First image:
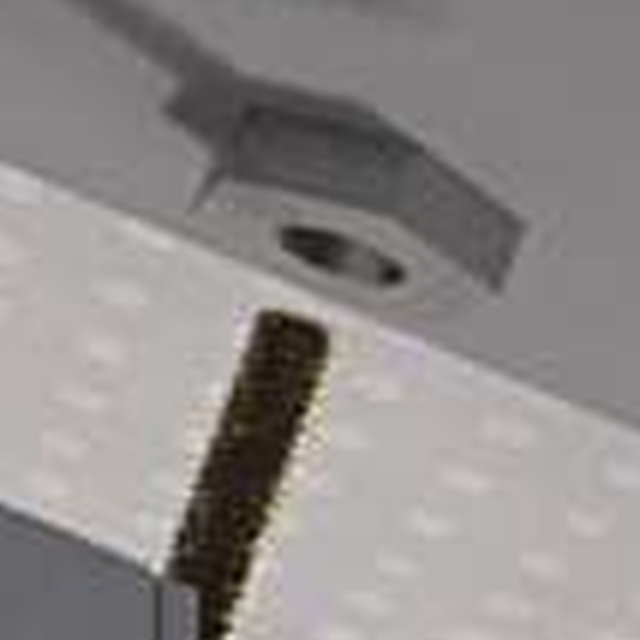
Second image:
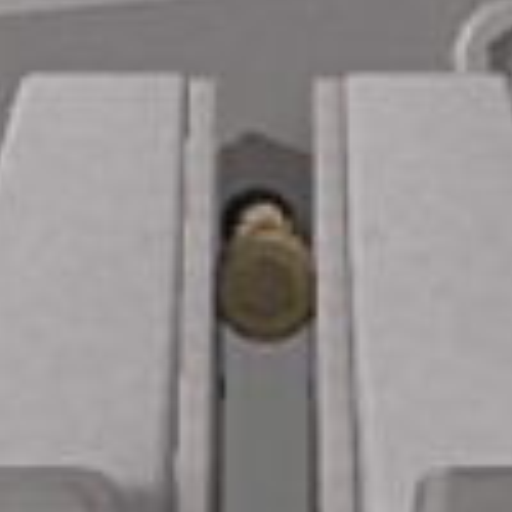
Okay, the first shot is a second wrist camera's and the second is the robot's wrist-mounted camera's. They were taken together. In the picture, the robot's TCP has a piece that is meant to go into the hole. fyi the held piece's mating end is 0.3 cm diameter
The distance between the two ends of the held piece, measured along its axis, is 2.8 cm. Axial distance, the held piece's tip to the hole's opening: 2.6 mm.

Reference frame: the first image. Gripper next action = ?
It's lined up and straight, so slide it straight in.
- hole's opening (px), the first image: (340, 256)
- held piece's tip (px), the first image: (300, 326)
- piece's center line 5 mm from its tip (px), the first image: (244, 476)
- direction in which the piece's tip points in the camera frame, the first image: [0.35, -0.93, 0.10]
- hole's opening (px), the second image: (257, 225)
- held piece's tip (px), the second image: (266, 231)
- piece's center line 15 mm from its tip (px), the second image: (266, 258)
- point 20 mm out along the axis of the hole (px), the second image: (255, 262)
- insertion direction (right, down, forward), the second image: [0.00, -0.01, 1.00]
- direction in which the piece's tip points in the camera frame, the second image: [0.00, -0.01, 1.00]
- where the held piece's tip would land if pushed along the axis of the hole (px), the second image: (266, 227)
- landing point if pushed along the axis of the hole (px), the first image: (328, 249)
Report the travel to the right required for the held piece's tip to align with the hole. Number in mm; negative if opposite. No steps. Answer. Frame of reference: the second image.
-0.5
